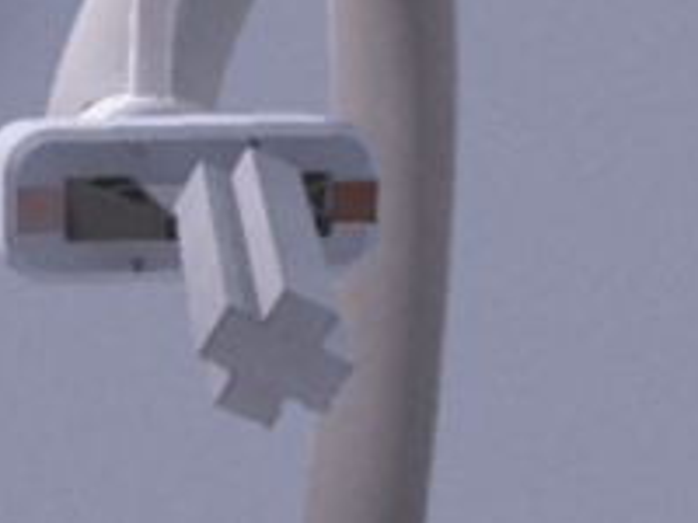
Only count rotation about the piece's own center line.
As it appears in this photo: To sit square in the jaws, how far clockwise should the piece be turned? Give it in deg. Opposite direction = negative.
-26

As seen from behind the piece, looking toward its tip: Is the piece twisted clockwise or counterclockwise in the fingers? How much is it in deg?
26 degrees counterclockwise

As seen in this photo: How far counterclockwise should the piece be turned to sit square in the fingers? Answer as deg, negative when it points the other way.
+26
